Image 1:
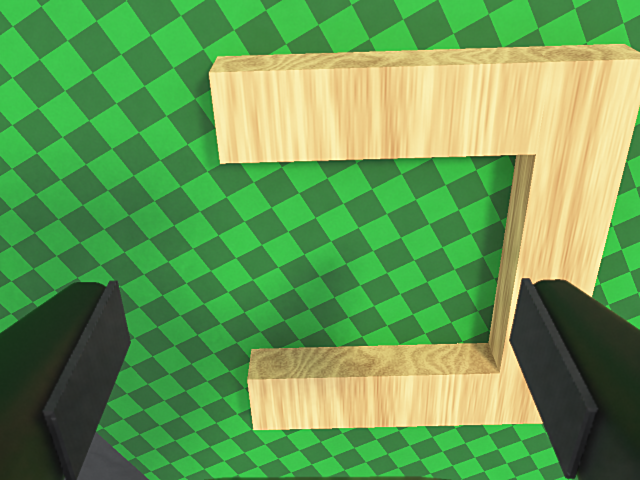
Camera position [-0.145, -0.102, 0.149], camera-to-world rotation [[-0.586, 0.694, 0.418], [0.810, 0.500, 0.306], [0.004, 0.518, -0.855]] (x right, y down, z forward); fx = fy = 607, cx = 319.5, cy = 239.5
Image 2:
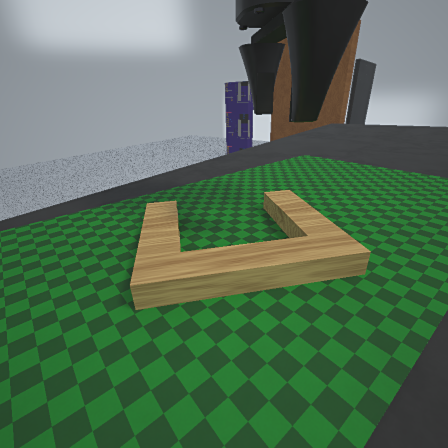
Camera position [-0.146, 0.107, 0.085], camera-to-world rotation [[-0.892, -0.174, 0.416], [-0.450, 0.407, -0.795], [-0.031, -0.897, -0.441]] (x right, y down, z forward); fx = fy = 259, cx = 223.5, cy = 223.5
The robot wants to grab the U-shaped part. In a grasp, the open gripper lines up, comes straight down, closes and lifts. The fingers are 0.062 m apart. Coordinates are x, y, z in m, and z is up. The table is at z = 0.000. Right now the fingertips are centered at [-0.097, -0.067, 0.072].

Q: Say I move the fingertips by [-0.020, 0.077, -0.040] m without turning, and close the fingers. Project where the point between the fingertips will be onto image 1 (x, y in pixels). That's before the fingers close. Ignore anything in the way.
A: [625, 301]

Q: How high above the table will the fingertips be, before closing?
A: 0.032 m

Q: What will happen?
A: The fingers miss it, and close on air.
